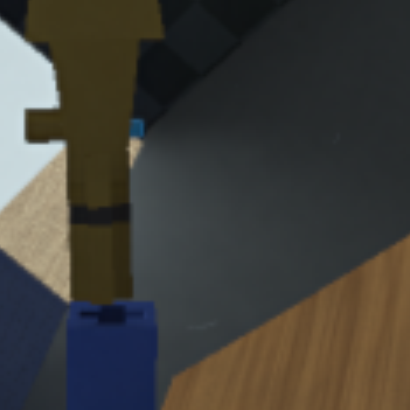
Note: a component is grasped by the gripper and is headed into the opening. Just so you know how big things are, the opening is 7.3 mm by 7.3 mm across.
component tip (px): (101, 297)
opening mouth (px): (111, 313)
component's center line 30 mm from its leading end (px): (94, 30)
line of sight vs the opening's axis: 73 degrees
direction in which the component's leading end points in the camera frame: [0.03, 0.99, 0.16]
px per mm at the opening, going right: 8.6
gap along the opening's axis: 2.6 mm
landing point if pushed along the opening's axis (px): (102, 319)
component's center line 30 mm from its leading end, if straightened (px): (101, 30)
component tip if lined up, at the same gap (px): (111, 292)

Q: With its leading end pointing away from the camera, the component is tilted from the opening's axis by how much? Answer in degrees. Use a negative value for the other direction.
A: -2

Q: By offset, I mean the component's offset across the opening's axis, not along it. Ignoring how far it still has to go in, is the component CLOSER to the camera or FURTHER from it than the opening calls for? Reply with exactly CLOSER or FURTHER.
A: CLOSER

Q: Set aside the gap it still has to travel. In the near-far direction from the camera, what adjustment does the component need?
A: Move it farther from the camera.

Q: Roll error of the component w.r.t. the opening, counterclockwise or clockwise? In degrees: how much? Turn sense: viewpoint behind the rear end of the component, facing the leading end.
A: counterclockwise, 2 degrees

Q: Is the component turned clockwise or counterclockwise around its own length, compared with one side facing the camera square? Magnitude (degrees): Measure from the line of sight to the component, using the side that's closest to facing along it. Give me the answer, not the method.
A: 0 degrees
